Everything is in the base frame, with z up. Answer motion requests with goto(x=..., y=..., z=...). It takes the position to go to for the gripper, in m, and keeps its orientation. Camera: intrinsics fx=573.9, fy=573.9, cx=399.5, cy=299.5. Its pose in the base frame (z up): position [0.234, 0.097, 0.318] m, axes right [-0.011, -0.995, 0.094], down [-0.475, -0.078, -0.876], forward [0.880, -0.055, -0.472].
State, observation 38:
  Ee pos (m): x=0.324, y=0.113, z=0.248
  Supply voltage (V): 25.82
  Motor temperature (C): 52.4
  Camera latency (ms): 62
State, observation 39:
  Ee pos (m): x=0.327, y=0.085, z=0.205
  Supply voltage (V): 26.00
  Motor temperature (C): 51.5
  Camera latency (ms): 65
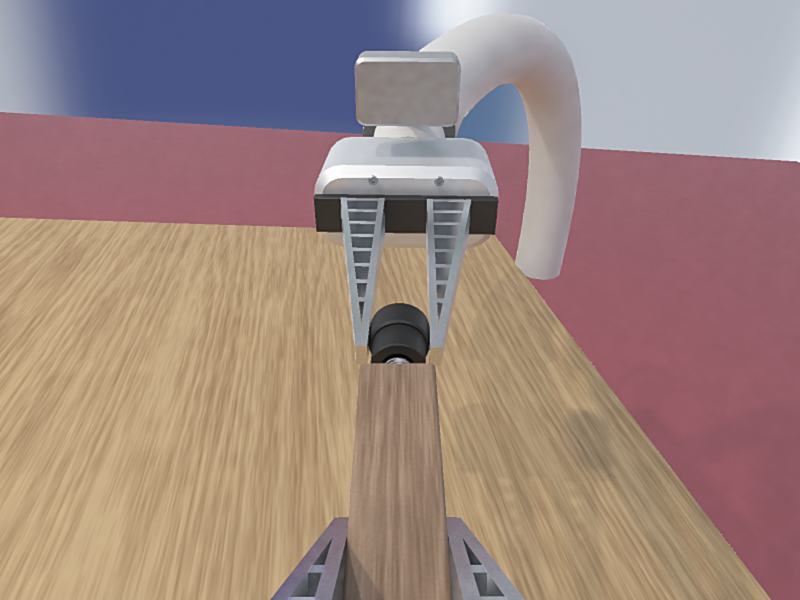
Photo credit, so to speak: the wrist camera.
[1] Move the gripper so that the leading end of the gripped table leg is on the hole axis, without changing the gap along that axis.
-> goto(x=0.327, y=0.085, z=0.201)

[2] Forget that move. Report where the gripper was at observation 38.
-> x=0.324, y=0.113, z=0.248

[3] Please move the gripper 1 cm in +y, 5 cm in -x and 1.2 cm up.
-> goto(x=0.277, y=0.095, z=0.217)
